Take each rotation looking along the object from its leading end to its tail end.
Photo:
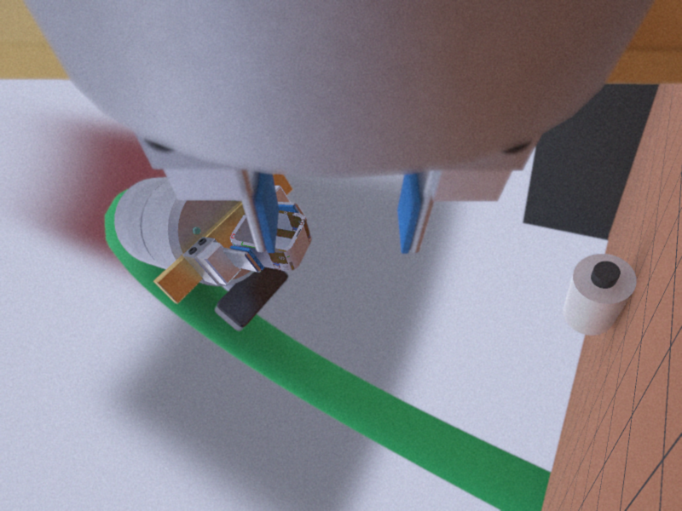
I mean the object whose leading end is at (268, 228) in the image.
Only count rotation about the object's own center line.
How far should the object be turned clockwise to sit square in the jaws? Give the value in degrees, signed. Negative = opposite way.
15
